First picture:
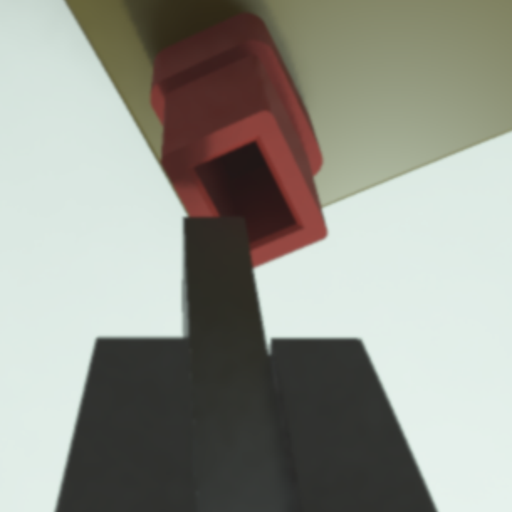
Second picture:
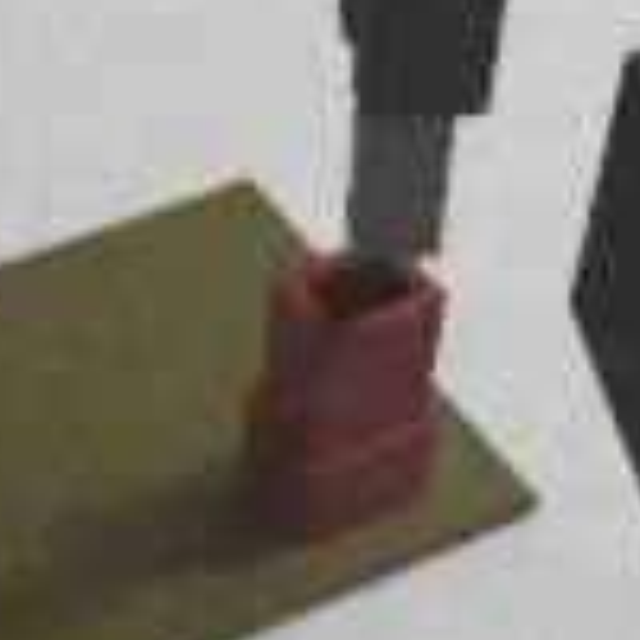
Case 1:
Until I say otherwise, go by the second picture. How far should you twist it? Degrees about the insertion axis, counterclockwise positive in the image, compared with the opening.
+27
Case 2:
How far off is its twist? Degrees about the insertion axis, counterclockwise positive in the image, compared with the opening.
-27
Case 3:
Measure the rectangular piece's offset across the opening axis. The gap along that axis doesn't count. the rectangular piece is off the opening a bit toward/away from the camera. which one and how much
toward, 3.6 mm
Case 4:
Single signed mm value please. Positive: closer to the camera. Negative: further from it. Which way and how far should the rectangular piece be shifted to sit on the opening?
-3.6
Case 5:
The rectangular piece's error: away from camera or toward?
Toward the camera.
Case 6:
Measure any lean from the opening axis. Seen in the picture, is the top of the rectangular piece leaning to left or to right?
left
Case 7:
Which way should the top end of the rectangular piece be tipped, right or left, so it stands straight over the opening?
It should be tipped right.
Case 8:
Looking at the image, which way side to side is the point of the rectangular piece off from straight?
Right
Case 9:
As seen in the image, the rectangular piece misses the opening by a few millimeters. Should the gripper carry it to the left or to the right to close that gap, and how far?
To the left, 3.1 mm
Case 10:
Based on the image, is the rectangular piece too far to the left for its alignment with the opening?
No
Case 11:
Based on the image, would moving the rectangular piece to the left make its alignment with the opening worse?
No
